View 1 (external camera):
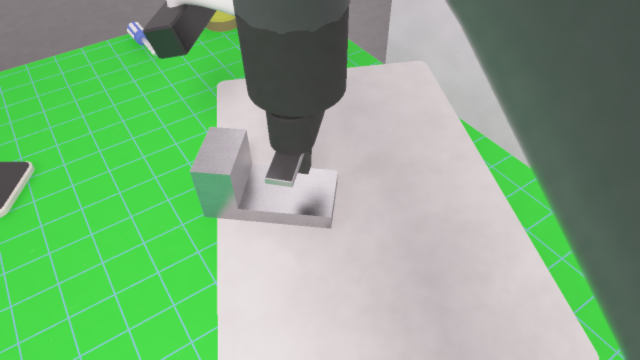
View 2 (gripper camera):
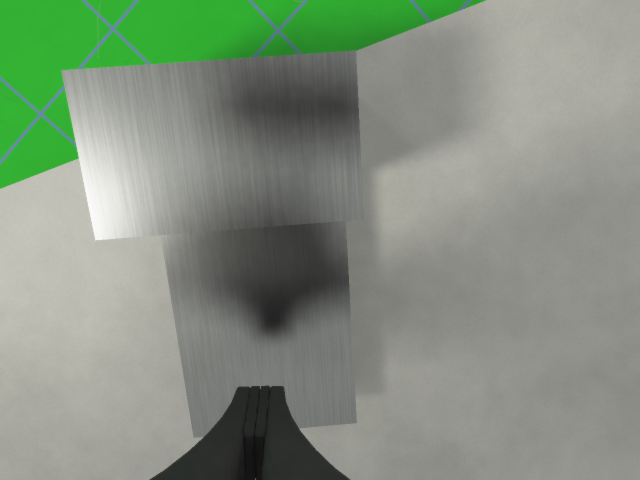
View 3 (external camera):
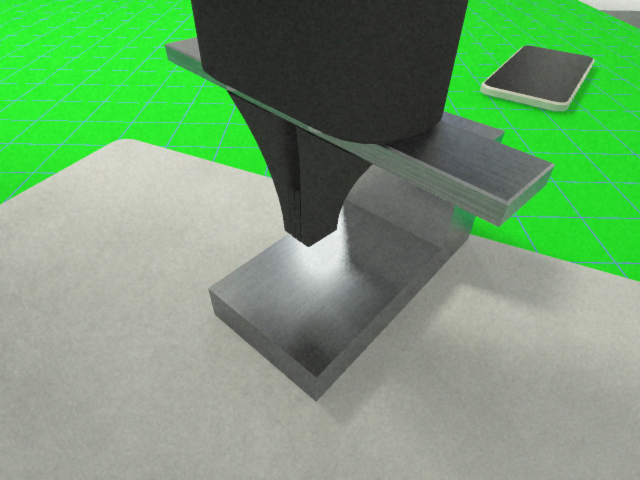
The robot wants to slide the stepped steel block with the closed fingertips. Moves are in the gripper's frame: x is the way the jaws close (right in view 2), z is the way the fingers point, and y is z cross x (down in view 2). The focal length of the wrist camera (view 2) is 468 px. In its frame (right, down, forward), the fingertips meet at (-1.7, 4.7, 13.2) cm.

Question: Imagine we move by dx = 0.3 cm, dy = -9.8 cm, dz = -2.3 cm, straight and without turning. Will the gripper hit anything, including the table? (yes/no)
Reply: yes
